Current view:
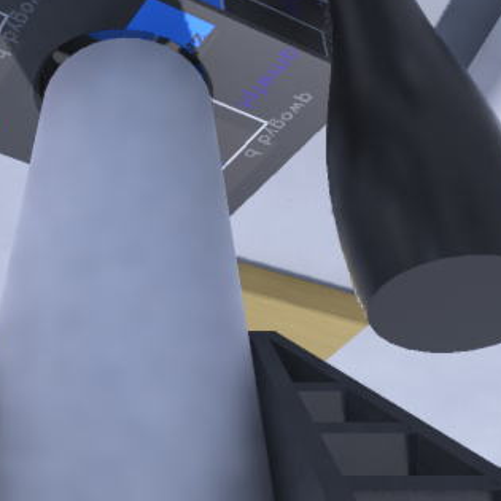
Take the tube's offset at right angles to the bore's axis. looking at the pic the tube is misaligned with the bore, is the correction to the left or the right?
to the left
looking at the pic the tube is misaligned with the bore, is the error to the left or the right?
to the right
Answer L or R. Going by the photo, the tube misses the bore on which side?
R
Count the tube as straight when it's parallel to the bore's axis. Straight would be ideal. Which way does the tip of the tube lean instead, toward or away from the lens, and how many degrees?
Away from the lens, 17°
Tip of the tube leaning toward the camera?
No
